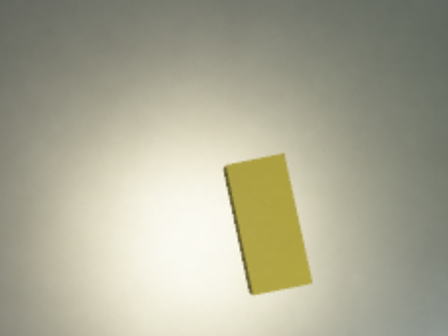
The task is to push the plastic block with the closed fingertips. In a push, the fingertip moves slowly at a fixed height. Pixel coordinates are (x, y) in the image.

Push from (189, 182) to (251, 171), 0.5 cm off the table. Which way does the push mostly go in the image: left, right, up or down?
right

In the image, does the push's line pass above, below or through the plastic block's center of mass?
Above it

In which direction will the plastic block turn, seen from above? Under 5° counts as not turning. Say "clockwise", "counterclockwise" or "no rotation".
clockwise
